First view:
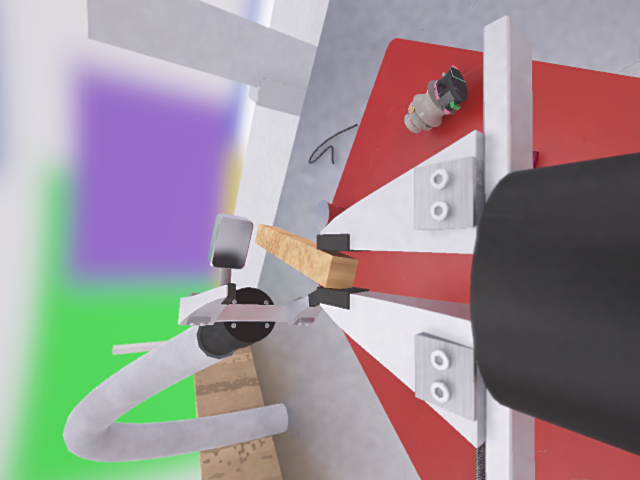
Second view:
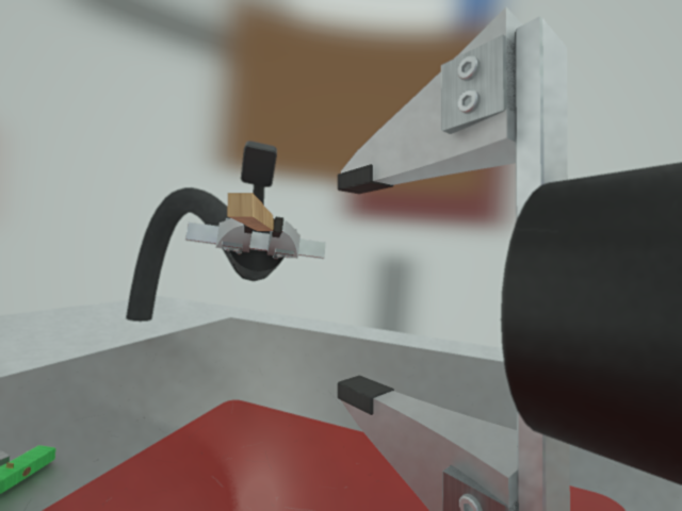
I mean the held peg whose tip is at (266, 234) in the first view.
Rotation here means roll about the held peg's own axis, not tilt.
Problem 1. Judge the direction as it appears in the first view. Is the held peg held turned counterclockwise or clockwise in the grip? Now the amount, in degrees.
9 degrees clockwise

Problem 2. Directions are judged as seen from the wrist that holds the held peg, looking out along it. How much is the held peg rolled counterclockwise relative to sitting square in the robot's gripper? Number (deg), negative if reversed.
-9

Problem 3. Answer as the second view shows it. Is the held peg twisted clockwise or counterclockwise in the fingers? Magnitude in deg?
9 degrees counterclockwise

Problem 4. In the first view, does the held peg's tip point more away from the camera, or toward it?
Away
